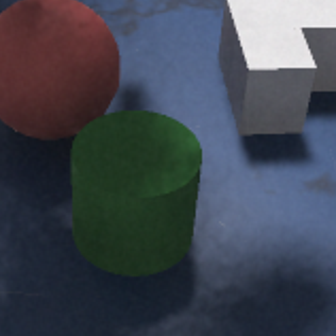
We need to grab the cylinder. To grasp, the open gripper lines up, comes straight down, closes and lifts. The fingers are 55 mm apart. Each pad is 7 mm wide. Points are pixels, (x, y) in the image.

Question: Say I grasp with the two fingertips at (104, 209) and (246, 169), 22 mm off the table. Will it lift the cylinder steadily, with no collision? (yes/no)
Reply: no
